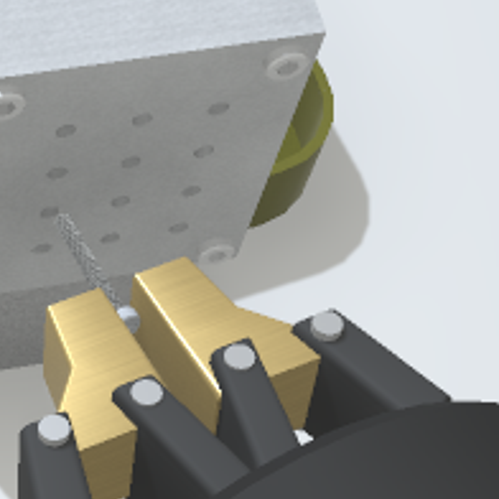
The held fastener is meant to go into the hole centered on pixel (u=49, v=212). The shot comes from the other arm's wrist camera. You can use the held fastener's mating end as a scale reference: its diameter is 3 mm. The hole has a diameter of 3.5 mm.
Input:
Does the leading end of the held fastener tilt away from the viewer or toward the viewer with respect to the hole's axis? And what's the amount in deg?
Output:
8° away
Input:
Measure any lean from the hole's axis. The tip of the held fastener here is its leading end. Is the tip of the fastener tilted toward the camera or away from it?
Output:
away
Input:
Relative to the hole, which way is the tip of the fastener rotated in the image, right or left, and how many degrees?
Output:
Left, 12 degrees
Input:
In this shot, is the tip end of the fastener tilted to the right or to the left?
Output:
It's tilted to the left.
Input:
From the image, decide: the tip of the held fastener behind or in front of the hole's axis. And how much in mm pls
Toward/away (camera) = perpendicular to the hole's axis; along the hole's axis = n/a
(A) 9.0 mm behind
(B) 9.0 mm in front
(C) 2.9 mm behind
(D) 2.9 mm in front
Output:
B
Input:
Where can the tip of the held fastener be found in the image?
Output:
(62, 219)
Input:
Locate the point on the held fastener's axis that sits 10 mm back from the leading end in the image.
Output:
(87, 262)
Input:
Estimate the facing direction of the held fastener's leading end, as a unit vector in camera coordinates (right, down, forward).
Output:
[-0.35, -0.73, 0.58]
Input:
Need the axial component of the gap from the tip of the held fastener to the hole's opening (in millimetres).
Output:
6.8
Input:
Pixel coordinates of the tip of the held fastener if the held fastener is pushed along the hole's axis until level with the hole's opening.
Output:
(53, 184)
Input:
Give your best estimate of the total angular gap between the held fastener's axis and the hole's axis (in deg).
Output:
14
